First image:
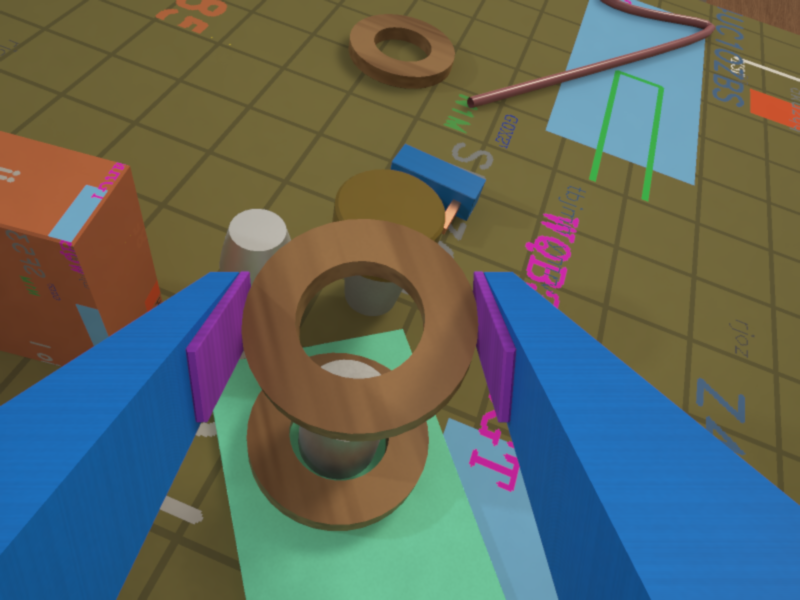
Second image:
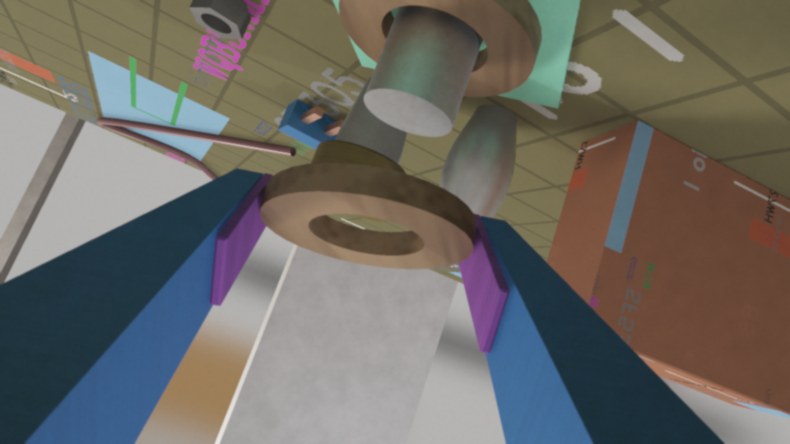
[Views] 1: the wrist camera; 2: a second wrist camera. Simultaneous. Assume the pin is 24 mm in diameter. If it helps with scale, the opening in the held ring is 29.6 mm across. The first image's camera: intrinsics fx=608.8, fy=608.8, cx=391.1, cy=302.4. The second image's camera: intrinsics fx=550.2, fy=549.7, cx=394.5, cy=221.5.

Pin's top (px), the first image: (347, 398)
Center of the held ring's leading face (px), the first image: (361, 329)
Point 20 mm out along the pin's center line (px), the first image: (356, 361)
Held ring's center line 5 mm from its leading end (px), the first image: (360, 320)
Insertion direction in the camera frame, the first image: [-0.17, 0.57, 0.80]
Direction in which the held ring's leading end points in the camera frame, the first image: [0.00, 0.45, 0.89]
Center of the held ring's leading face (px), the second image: (371, 211)
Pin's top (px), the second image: (407, 114)
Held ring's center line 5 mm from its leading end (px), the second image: (367, 229)
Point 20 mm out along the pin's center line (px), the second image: (381, 184)
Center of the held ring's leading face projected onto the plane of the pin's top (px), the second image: (404, 121)
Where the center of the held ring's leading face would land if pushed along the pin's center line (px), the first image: (349, 380)
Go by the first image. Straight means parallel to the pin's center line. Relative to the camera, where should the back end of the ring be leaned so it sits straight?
Away from the camera
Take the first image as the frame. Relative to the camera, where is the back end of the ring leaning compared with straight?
Toward the camera
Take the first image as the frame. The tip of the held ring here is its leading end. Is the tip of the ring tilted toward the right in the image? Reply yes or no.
yes
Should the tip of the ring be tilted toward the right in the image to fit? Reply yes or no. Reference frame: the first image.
no
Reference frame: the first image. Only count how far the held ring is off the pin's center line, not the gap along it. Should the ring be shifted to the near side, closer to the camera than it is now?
Yes
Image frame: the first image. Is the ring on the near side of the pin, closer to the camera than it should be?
No
